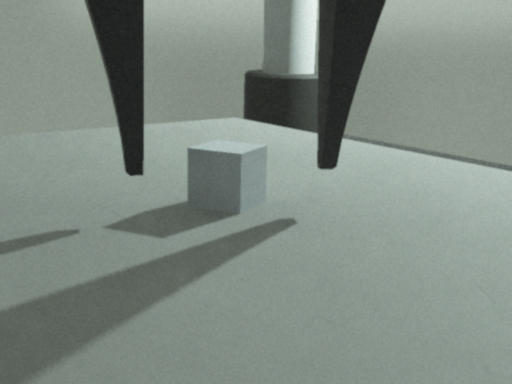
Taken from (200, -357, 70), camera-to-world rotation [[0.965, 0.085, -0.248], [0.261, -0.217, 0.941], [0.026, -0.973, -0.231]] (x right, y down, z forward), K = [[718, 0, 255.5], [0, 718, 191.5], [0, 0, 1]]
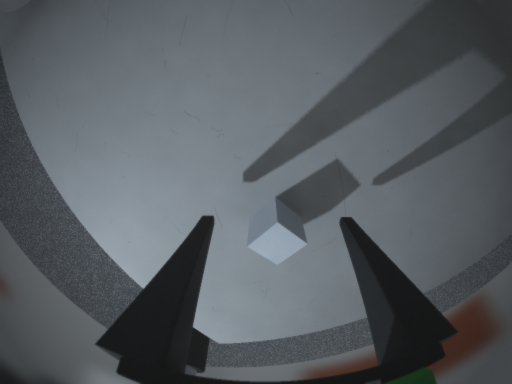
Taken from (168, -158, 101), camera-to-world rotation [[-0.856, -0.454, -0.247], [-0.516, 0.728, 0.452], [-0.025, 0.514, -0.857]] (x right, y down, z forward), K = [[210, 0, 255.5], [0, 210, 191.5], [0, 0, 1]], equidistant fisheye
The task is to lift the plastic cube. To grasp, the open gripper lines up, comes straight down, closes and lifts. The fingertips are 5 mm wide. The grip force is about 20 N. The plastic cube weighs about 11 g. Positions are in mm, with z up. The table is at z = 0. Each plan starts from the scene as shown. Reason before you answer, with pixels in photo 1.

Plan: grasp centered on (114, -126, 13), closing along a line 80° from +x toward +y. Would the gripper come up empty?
Open fingertips: (133, 207) and (232, 169)
Their height above the table: 13 mm
Way in: a finger hits the plastic cube at (238, 146).
Answer: Yes

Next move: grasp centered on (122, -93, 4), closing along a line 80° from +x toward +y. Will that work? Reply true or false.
Open fingertips: (194, 212) and (271, 177)
Their height above the table: 4 mm
Way in: clear.
The fingers overlap it by 19 mm from their tips.
Width at the pads: 22 mm
Once gripped, the pads press on it head-on.
Weight: about 11 g
Center of mass: (227, 175), 3 mm horizontally from the middle of where it's gripped
The pads can hold that.
Answer: true

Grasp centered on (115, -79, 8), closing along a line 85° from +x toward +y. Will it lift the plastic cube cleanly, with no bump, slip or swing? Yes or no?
Open fingertips: (193, 192) and (257, 161)
Their height above the table: 8 mm
Way in: clear.
The fingers overlap it by 15 mm from their tips.
Width at the pads: 23 mm
Once gripped, the pads press on it head-on.
Weight: about 11 g
Center of mass: (227, 175), 6 mm horizontally from the middle of where it's gripped
The pads can hold that.
Answer: Yes

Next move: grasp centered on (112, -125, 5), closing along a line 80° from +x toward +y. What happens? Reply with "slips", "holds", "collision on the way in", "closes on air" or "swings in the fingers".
Open fingertips: (129, 230) and (227, 188)
Their height above the table: 5 mm
Way in: a finger hits the plastic cube at (233, 146).
Answer: collision on the way in

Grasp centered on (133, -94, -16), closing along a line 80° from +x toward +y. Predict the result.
Open fingertips: (221, 272) and (293, 225)
Their height above the table: -16 mm
Way in: a finger hits the table at (227, 230).
Answer: A finger hits the table on the way in.

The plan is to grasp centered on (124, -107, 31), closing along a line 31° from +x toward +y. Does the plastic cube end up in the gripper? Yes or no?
Open fingertips: (137, 132) and (317, 129)
Their height above the table: 31 mm
Way in: clear.
Between the pads: nothing. They close 8 mm short of it.
Answer: No
